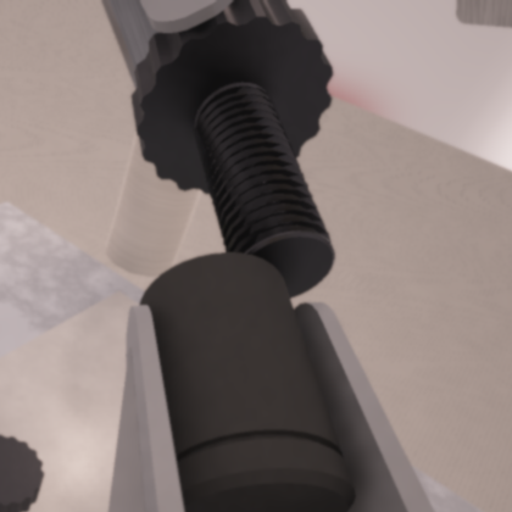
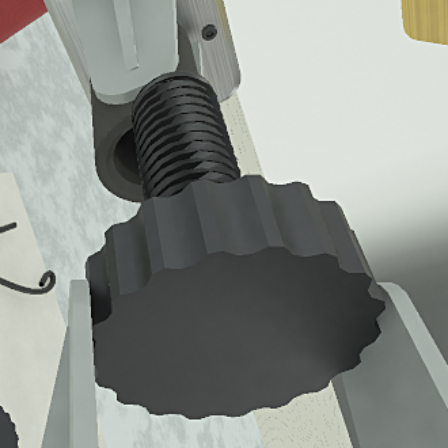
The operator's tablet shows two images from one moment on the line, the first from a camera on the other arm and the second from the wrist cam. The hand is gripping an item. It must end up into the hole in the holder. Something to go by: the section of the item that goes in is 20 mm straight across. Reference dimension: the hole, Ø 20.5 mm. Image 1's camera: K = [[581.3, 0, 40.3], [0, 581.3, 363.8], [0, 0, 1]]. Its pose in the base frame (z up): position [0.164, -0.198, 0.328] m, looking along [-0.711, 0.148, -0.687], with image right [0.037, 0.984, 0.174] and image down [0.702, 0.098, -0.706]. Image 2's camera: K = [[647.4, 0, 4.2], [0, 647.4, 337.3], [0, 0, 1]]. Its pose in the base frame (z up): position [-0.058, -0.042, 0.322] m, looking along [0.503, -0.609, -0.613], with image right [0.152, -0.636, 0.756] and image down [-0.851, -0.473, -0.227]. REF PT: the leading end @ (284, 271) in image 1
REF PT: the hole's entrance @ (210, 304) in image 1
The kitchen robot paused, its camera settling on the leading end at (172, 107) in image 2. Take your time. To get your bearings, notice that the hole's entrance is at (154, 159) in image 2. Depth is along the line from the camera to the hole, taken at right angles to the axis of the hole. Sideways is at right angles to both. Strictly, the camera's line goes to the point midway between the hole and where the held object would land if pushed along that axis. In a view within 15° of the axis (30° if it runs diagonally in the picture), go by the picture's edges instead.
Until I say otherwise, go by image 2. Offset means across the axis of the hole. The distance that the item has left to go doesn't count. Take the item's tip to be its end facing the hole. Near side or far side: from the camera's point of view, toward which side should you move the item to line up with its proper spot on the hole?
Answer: Far side
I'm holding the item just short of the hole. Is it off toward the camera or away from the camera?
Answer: It's off toward the camera.
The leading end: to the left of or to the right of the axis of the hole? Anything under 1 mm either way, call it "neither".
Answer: right
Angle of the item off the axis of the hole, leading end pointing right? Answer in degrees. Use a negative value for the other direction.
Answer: -1
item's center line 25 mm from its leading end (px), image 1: (257, 191)
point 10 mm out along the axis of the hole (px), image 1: (202, 271)
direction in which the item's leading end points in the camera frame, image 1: [0.00, 0.81, -0.58]
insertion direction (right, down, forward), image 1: [-0.01, 0.80, -0.60]
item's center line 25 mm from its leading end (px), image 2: (188, 176)
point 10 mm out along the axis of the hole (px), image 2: (158, 184)
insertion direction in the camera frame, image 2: [0.05, -0.80, 0.60]
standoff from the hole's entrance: 1.0 mm
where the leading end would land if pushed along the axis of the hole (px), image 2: (172, 105)
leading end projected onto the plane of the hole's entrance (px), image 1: (285, 274)
